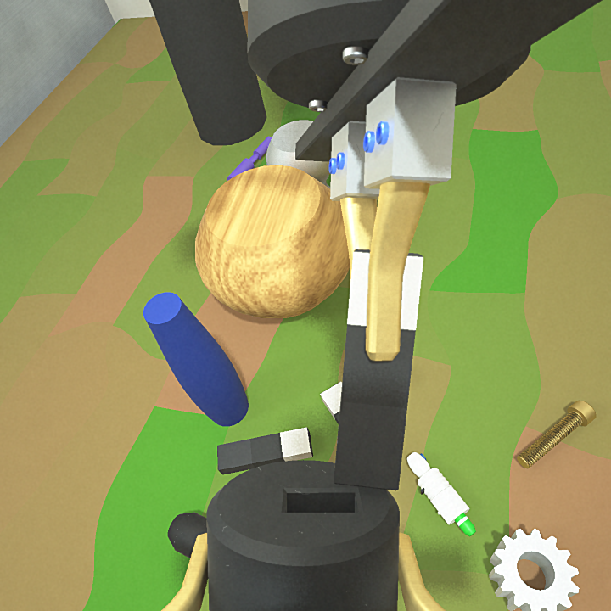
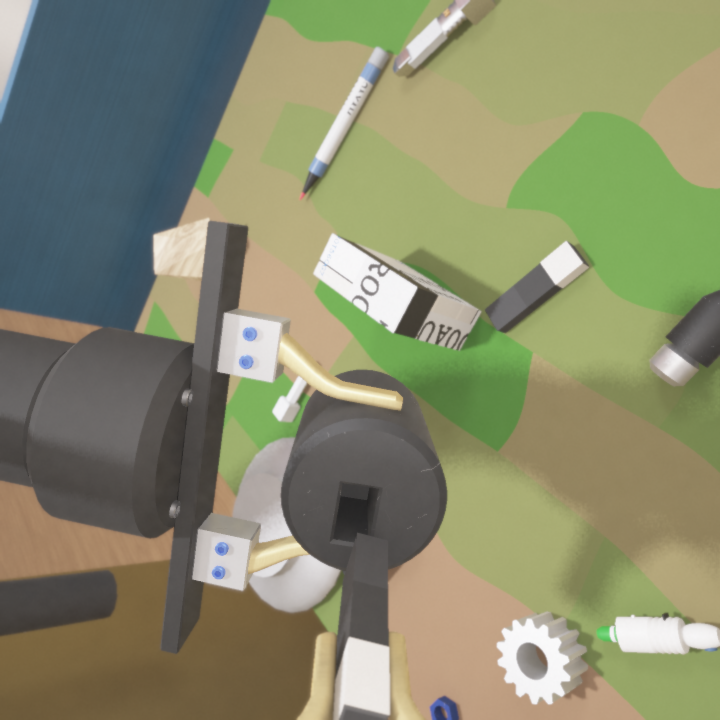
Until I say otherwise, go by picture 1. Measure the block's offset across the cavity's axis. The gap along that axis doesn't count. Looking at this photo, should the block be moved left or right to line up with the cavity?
It should be moved left.

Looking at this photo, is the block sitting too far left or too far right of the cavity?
It's sitting too far right.

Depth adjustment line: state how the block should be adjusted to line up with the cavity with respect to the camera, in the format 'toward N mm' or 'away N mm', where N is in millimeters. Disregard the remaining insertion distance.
toward 5.2 mm

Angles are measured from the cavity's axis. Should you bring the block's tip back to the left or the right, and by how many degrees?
The right, 4°

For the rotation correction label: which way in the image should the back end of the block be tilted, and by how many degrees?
Left, 4°

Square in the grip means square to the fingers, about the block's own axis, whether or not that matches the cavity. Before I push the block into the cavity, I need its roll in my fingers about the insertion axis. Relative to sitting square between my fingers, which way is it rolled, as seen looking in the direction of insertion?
Clockwise

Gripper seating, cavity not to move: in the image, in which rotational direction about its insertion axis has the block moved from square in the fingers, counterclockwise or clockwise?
Clockwise

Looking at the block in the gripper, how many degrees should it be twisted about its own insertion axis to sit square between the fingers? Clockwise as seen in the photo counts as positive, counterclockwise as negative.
-15°

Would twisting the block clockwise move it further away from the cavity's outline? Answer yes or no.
Yes

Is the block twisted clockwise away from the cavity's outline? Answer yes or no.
Yes

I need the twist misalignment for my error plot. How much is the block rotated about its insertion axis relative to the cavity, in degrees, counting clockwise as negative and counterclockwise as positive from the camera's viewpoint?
-5°
